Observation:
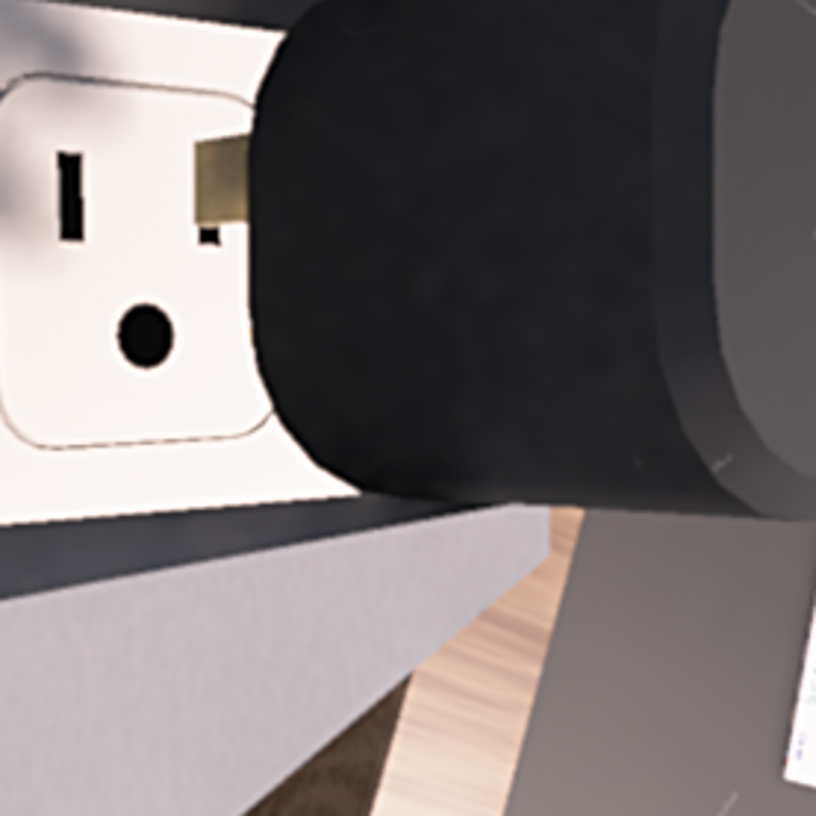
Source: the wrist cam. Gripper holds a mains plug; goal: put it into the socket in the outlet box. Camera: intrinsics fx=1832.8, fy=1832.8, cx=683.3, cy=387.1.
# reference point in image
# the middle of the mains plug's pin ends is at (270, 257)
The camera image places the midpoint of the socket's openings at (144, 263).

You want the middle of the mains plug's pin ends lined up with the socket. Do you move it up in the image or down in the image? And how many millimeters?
Up, 0.3 mm
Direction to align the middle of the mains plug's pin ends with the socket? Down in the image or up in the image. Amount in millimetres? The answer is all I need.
Up, 0.3 mm
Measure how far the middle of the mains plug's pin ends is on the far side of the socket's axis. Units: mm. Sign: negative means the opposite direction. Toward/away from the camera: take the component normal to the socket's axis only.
2.1
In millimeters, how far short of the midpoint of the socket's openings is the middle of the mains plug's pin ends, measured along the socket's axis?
14.0 mm
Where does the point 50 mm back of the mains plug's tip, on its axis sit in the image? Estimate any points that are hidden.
(774, 214)
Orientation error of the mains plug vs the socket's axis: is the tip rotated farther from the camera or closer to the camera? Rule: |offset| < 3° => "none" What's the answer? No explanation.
none
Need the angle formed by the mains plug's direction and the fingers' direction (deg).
69°
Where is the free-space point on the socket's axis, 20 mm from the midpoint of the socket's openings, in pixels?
(295, 251)
